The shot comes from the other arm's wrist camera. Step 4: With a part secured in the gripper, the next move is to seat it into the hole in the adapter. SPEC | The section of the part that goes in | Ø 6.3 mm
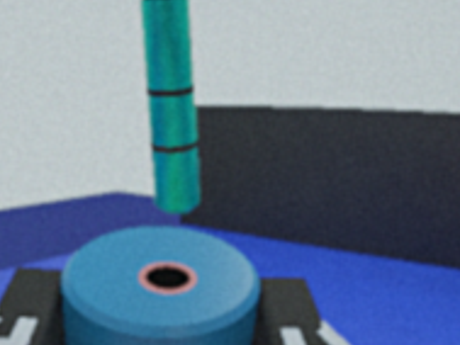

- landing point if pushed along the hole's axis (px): [173, 283]
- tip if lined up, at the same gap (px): [171, 201]
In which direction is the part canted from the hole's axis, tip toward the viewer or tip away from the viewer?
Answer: toward
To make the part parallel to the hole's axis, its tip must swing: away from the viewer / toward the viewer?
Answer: away
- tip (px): [177, 207]
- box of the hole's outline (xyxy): [144, 265, 190, 290]
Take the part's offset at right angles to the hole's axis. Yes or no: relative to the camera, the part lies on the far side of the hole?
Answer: No
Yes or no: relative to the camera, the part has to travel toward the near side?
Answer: No
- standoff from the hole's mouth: 13.0 mm
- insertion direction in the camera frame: [-0.03, 0.92, 0.39]
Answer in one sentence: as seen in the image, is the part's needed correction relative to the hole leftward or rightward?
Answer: Its needed correction is leftward.
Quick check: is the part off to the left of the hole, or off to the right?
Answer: It's off to the right.
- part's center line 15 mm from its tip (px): [171, 103]
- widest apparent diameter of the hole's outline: 46 px
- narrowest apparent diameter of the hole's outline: 25 px
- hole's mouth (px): [167, 277]
